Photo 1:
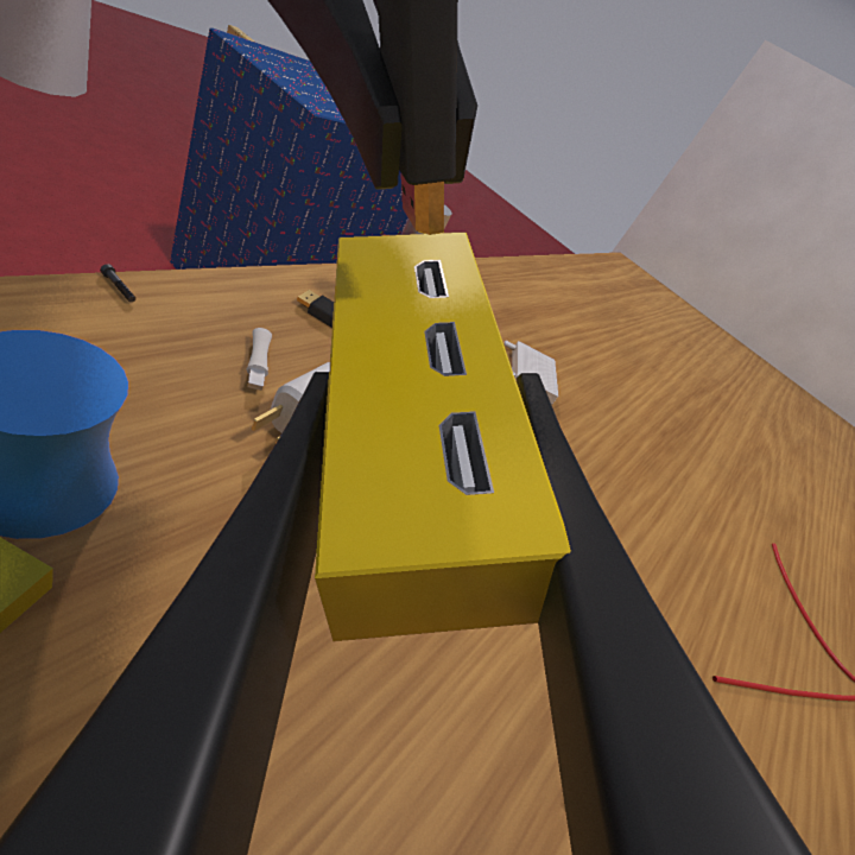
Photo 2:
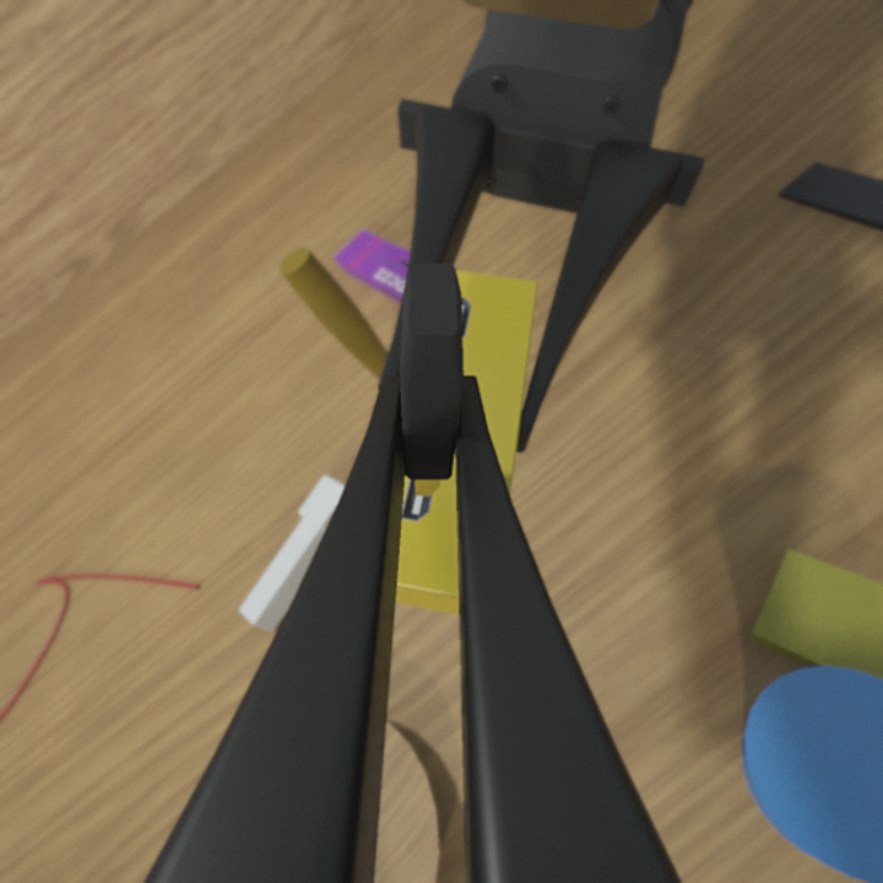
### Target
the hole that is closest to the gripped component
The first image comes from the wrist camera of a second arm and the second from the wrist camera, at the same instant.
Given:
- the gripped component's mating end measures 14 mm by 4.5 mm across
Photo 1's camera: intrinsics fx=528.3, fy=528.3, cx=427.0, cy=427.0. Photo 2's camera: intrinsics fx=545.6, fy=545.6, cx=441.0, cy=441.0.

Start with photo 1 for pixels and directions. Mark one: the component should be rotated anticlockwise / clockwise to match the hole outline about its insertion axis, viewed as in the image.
clockwise
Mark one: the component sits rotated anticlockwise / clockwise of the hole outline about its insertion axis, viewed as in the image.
anticlockwise
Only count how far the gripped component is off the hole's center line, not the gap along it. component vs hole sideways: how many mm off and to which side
1.7 mm, left
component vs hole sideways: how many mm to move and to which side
1.7 mm, right
